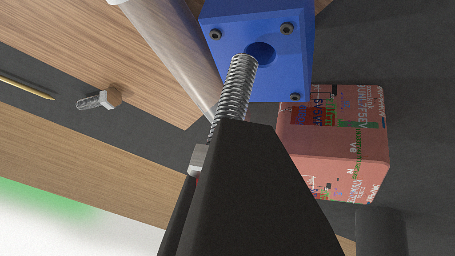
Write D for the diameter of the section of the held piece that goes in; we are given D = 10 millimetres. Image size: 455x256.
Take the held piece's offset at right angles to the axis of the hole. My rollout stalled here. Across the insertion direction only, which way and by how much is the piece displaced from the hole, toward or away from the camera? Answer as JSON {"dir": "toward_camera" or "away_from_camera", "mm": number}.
{"dir": "toward_camera", "mm": 1.7}

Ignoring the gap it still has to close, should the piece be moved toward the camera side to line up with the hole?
No

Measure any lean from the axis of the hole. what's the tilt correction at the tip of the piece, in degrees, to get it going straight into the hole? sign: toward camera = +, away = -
-9°

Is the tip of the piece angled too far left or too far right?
Too far right

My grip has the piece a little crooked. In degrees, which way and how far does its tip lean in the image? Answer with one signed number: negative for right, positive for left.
-2°

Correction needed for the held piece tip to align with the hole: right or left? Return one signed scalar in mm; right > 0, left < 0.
4.8

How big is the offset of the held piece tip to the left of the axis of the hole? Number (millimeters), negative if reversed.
4.8

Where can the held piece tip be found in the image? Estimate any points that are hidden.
(245, 61)

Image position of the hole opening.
(260, 55)

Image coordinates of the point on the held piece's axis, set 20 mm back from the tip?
(231, 110)

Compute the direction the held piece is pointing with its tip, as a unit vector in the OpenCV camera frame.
[0.25, -0.89, 0.38]

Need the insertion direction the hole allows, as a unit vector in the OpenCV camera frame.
[0.21, -0.83, 0.52]

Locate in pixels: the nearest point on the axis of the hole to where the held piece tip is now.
(257, 67)

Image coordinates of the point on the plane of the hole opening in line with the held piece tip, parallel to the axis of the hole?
(248, 49)
